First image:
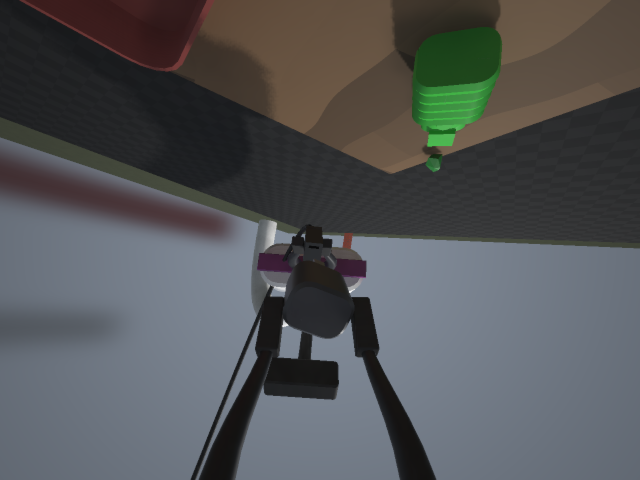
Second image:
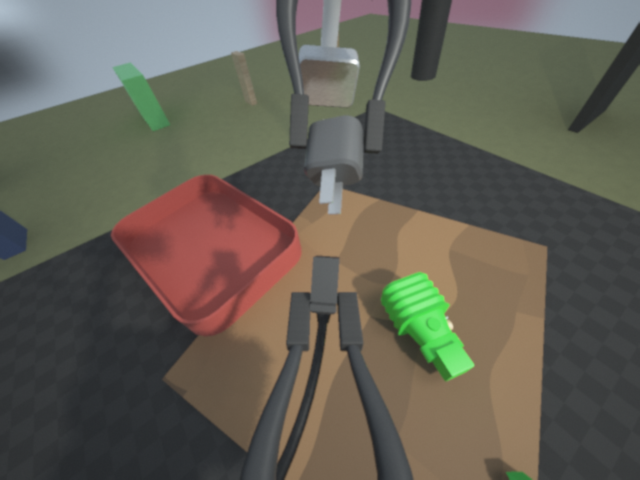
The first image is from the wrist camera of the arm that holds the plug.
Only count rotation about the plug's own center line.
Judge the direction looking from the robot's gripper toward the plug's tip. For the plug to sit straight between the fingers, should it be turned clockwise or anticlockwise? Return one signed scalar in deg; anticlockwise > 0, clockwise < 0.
23
